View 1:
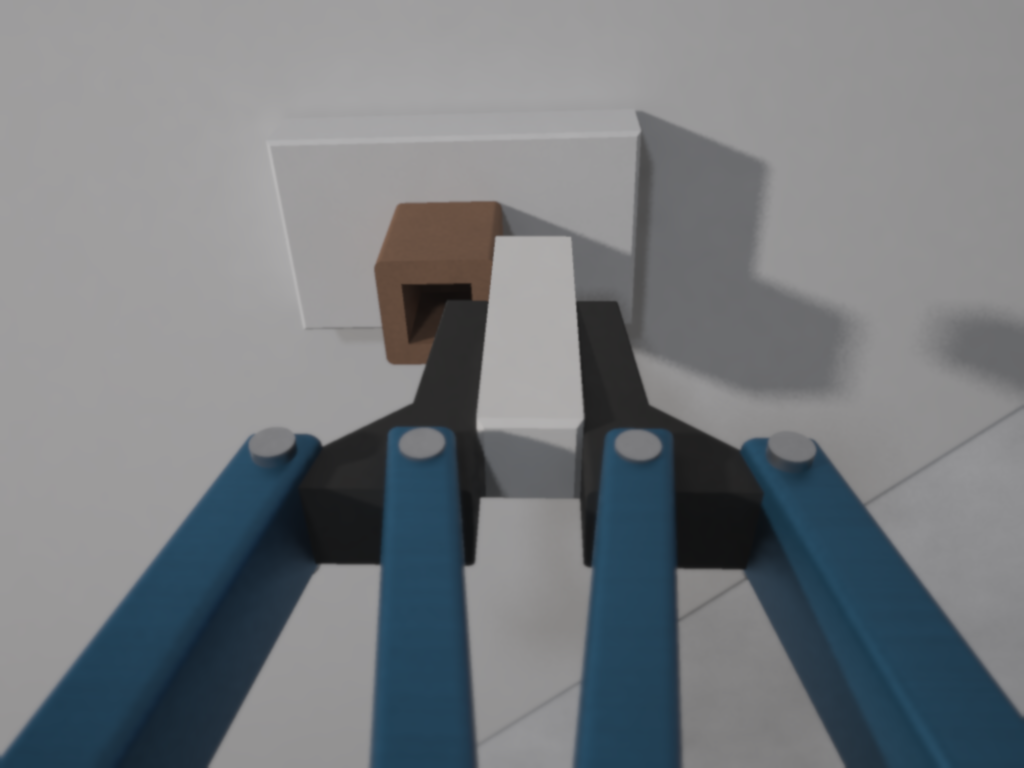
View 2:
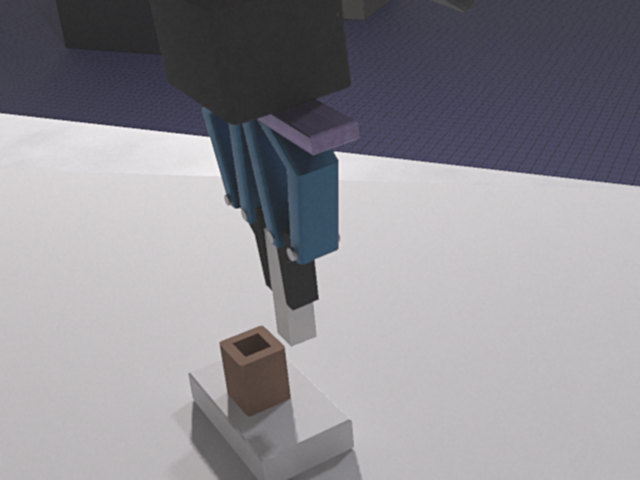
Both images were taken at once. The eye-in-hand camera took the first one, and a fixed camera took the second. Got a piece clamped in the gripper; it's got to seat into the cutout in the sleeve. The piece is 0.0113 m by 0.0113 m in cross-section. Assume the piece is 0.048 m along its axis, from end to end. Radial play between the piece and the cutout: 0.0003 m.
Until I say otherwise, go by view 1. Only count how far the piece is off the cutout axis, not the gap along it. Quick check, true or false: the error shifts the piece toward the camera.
True
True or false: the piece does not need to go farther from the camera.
False
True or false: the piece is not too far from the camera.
True
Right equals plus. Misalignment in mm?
14.4 mm
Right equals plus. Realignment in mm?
-14.4 mm
